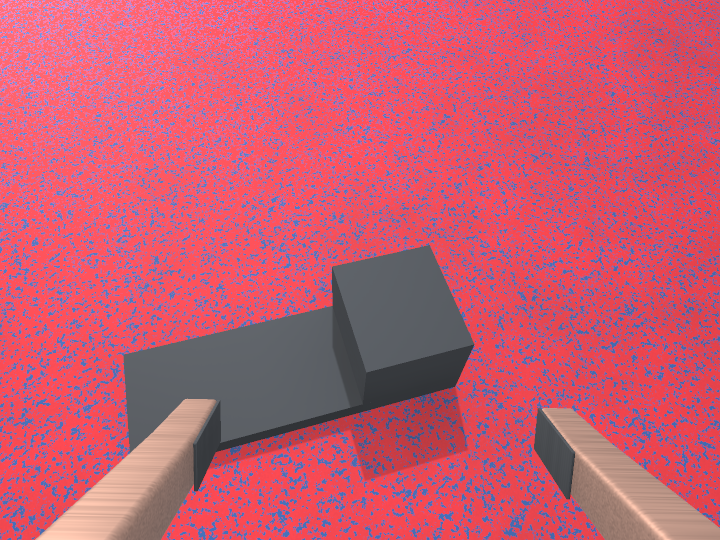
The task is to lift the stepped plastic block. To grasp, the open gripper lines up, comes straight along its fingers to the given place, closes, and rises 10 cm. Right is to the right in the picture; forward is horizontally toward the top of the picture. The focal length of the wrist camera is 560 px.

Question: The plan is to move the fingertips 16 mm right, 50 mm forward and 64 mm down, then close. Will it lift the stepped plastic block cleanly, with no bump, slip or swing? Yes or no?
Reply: Yes
